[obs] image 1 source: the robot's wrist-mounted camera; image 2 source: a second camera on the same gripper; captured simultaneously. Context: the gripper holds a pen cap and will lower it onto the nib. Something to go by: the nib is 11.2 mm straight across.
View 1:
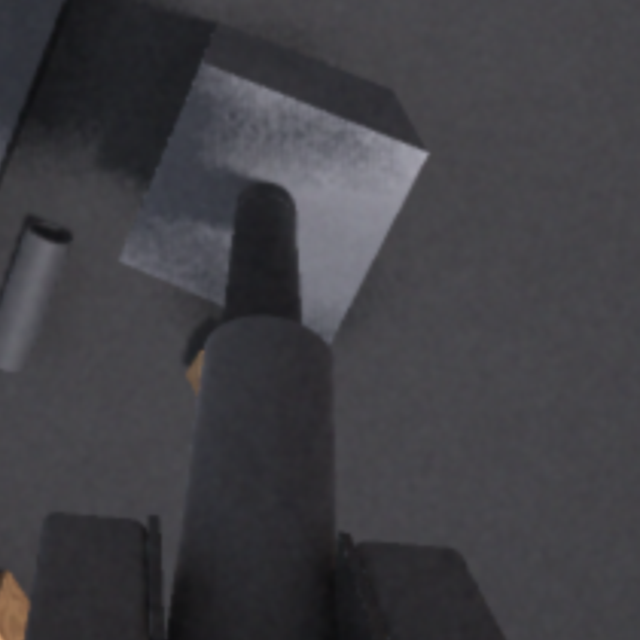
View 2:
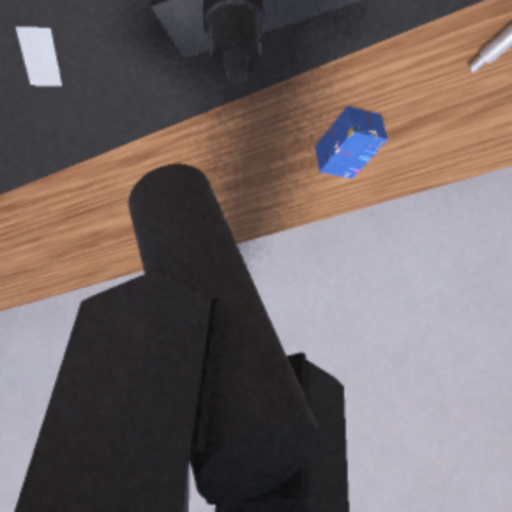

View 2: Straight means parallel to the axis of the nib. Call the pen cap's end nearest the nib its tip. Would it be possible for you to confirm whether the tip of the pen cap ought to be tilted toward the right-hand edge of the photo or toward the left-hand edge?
It ought to be tilted toward the right-hand edge.
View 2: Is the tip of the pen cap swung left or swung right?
It's swung left.
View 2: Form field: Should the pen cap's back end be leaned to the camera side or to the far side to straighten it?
The back end should be leaned 15° to the far side.
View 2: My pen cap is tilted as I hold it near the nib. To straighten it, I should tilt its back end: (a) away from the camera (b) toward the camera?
a
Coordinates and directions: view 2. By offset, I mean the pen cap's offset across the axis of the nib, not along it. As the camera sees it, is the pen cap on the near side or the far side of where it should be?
the far side
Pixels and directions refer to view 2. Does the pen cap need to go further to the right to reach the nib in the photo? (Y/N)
Y
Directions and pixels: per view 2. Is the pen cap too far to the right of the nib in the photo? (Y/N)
N
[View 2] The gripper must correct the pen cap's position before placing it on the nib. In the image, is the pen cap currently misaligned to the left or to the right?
To the left
